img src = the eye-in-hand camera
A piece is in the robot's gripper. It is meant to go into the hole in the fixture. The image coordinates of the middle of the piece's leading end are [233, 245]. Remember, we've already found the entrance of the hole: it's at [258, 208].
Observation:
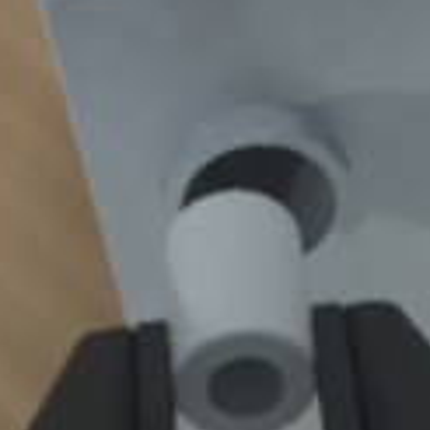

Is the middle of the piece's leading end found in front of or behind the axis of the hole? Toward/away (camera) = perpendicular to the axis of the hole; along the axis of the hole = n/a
in front
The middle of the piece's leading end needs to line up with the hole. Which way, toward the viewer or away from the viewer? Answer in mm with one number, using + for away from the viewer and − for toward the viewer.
4.2
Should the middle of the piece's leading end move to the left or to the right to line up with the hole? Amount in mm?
right, 2.2 mm
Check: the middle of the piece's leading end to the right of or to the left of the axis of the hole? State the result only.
left
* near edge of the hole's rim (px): [252, 144]
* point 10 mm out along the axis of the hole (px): [267, 291]
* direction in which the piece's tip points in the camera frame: [-0.11, -0.47, 0.88]
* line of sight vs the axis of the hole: 37.6 degrees
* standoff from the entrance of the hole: 9.4 mm
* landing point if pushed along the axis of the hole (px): [226, 168]
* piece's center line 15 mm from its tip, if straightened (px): [245, 387]
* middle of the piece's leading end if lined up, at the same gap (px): [267, 286]
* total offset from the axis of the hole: 4.7 mm
